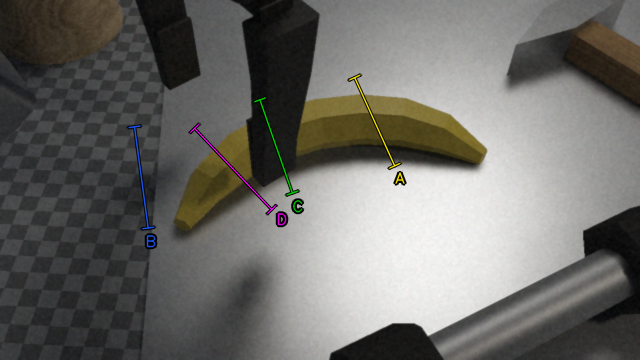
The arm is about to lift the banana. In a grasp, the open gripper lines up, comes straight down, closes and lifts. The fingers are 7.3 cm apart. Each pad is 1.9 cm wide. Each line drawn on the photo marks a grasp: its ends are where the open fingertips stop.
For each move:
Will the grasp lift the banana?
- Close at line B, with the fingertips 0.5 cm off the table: No.
